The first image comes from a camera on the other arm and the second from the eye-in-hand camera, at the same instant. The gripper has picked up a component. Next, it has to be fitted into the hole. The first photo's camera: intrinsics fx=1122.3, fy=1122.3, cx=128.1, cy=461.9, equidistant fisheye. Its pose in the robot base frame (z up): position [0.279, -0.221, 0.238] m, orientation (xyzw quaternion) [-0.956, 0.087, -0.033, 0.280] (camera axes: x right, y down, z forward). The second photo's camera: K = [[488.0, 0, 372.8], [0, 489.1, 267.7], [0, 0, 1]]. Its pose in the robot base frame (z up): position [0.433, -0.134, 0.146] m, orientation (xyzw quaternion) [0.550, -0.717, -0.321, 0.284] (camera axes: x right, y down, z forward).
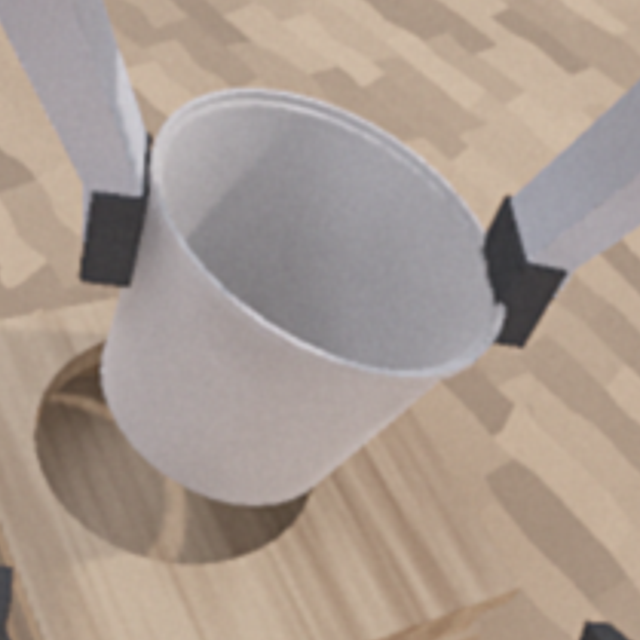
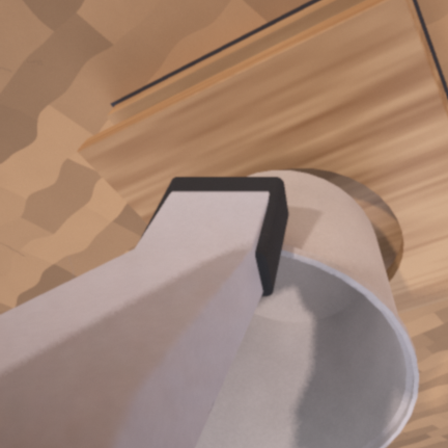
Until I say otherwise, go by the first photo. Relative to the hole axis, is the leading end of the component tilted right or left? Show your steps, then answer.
Leading end at [224, 394]
50 mm back along its center line: [328, 233]
If it were straight, that would be at [280, 220]
The difference has a component of 49.8 px right
At about 5.57 px/mm, that's 49.8 / 5.57 = 8.9 mm
Its tail end leans asin(8.9 / 50) = 10° that way, so its leading end points left
Answer: left
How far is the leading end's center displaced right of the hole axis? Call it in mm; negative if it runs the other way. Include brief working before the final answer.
Leading end at [224, 394], hole at [177, 439]
Gap along the axis ≈ 11.4 mm
Pushed straight in, it lands at [213, 426]
Its miss has a component of 30.3 px right
Scale that way ≈ 4.6 px/mm
Offset = 30.3 / 4.6 = 6.6 mm
Answer: 6.6
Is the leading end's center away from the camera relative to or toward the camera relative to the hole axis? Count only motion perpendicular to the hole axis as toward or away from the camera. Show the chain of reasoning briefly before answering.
The first photo: leading end at [224, 394], hole at [177, 439]
The second photo: leading end at [289, 253], hole at [310, 248]
Let g be the gap along the axis, d the offset away from the first photo's camera, and s the offset to the right in the first photo
s ≈ 6.6 mm
In the first photo it looks 11.9 mm out along the axis: 0.62 g + 0.79 d - 0.02 s = 11.9
In the second photo it looks -6.1 mm across the axis (right is positive): -1.0 d + 0.03 s = -6.1
Solving: g = 11.4 mm, d = 6.3 mm
Answer: away
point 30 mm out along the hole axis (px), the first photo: [204, 348]
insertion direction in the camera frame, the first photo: [-0.14, 0.57, 0.81]
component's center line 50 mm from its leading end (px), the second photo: [258, 372]
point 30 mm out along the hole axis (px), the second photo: [301, 316]
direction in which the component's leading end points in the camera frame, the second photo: [0.00, -0.55, 0.84]
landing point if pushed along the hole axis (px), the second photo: [294, 230]
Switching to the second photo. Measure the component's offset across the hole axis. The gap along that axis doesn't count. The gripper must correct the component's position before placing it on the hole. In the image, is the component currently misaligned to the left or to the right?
To the left
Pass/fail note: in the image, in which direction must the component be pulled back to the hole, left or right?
Right
